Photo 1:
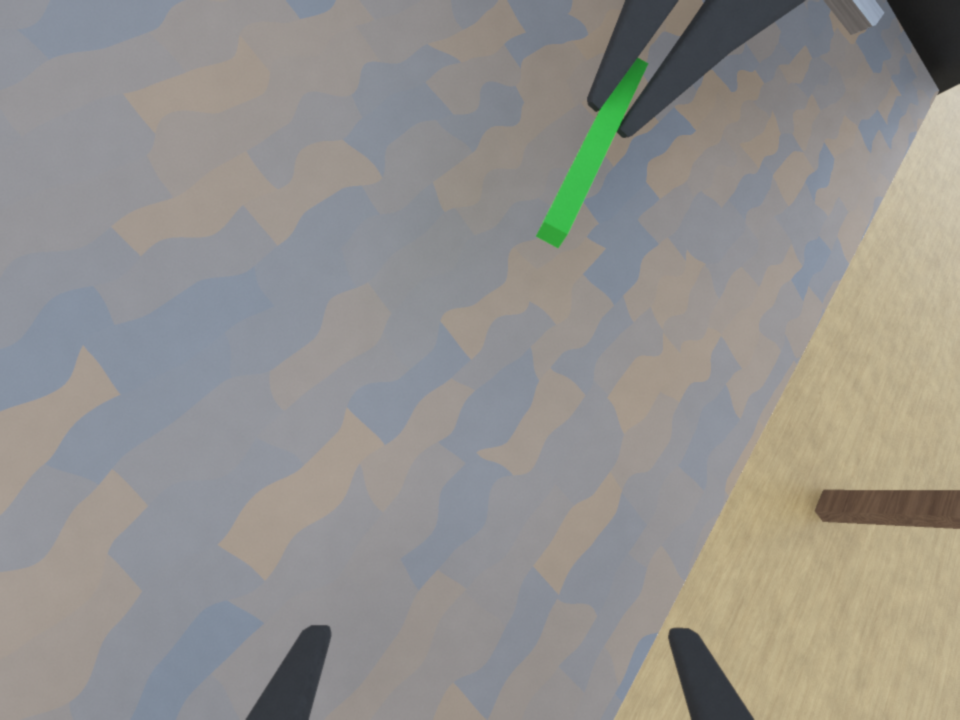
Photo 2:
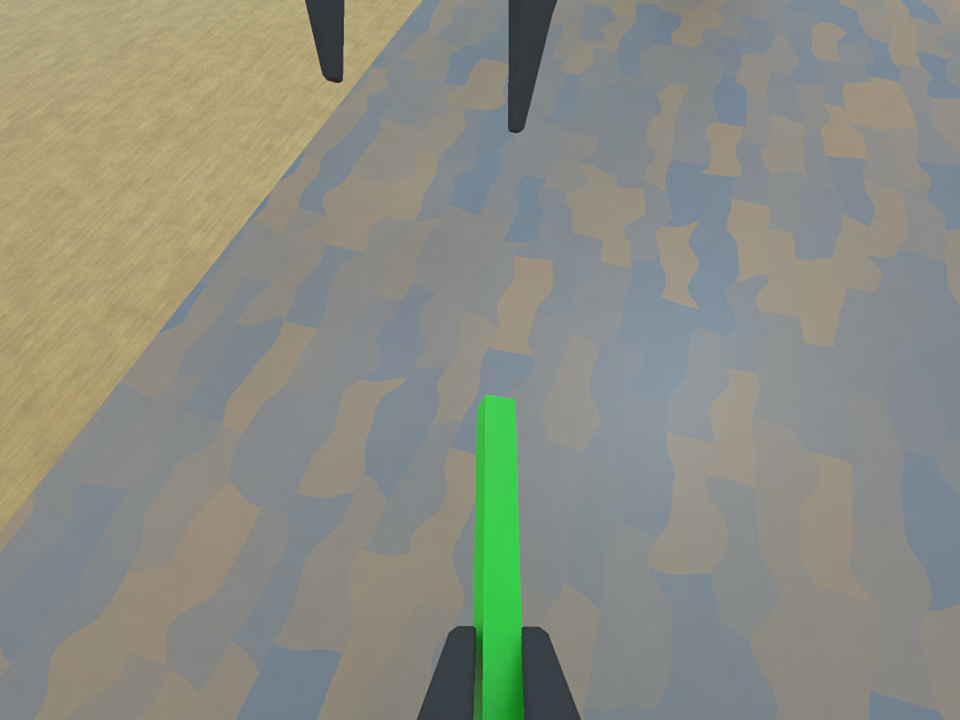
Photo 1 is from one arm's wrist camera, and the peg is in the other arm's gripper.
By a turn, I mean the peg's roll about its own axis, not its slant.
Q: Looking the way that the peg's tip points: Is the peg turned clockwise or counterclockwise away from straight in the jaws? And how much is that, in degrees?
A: Clockwise, 17 degrees
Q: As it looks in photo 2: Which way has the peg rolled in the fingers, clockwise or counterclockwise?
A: Clockwise
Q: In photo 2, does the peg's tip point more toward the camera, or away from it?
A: Away
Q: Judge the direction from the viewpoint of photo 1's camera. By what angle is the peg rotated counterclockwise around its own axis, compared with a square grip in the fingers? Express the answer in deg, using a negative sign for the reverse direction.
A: 17
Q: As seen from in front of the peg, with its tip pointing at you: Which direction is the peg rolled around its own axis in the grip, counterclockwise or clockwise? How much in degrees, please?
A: Counterclockwise, 17 degrees
